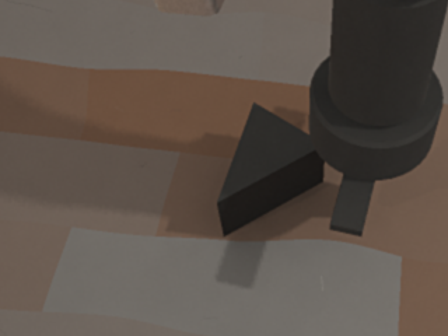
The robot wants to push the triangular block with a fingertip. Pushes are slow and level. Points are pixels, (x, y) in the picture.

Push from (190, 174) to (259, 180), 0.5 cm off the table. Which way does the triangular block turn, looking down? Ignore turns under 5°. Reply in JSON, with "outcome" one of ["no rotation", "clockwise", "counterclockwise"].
{"outcome": "no rotation"}

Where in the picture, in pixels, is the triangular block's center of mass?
(267, 167)
